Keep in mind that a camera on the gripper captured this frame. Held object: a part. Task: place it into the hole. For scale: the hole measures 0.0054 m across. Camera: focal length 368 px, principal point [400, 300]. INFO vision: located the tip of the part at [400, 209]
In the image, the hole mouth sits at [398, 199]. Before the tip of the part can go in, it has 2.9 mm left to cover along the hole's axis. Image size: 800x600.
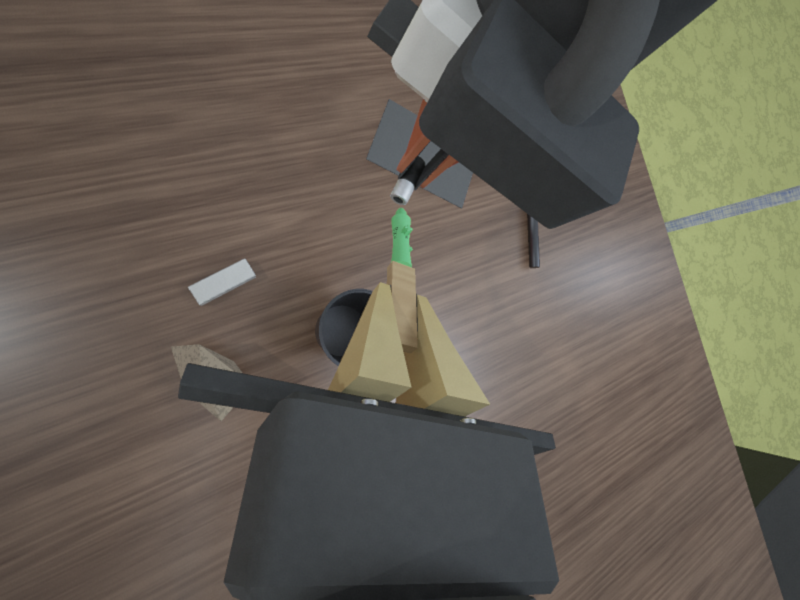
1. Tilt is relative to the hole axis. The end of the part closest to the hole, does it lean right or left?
It leans left.

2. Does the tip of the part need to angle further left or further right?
Further right

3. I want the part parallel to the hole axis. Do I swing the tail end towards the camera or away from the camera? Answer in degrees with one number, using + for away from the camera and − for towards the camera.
+26.9

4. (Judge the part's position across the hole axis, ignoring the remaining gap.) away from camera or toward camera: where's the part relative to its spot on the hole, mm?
away from camera, 2 mm

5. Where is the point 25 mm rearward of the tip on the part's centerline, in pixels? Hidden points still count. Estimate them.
[401, 247]

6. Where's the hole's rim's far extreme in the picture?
[397, 202]

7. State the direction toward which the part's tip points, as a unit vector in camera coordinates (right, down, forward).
[0.00, -0.81, 0.59]

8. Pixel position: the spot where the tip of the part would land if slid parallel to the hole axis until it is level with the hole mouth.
[403, 204]

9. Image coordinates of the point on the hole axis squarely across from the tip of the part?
[395, 204]

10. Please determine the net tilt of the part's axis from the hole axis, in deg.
31.6

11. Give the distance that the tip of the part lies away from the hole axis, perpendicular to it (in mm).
4
